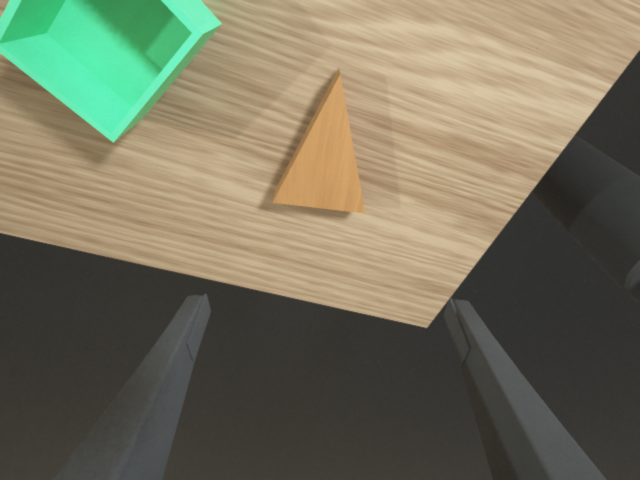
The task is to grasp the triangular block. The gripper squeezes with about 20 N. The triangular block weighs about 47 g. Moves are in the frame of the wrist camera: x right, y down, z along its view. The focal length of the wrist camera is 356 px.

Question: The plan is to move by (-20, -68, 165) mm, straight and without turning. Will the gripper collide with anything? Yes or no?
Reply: Yes

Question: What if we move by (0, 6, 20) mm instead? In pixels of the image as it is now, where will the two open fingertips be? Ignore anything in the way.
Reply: (224, 308) and (428, 312)

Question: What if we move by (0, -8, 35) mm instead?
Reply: (234, 271) and (417, 274)

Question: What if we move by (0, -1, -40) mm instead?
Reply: (154, 329) and (507, 335)
